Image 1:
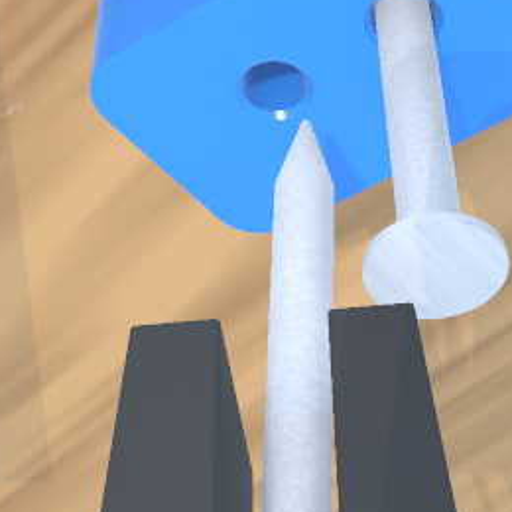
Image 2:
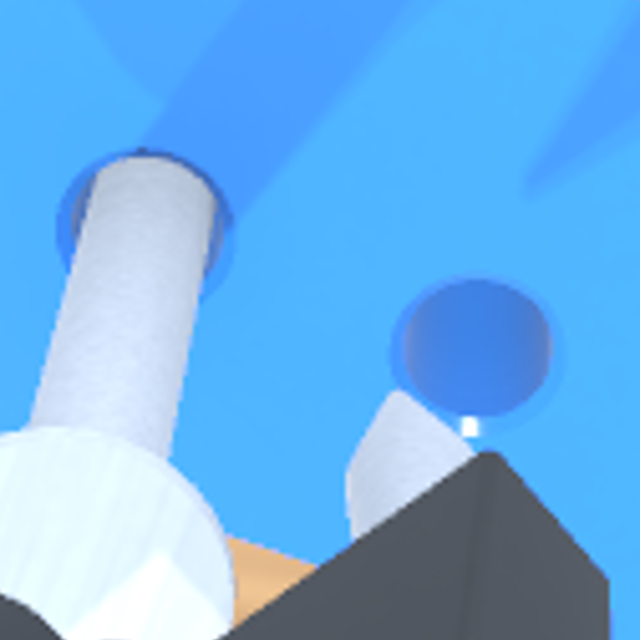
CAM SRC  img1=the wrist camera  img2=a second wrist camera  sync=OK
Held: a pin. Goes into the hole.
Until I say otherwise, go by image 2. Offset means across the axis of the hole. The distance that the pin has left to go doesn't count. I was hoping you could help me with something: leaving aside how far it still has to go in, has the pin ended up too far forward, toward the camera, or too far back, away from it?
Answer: forward
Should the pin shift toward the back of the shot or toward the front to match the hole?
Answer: Toward the back
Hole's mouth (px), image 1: (274, 90)
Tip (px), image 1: (306, 122)
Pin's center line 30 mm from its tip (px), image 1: (299, 403)
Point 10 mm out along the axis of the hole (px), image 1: (276, 162)
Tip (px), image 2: (397, 398)
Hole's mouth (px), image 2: (478, 355)
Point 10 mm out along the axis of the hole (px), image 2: (476, 460)
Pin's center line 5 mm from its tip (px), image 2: (407, 451)
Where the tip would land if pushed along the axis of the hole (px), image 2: (401, 328)
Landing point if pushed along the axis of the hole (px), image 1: (303, 74)
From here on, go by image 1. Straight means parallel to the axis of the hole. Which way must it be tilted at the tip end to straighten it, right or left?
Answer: left
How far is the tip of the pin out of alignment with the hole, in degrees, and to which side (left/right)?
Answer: 3 degrees, right
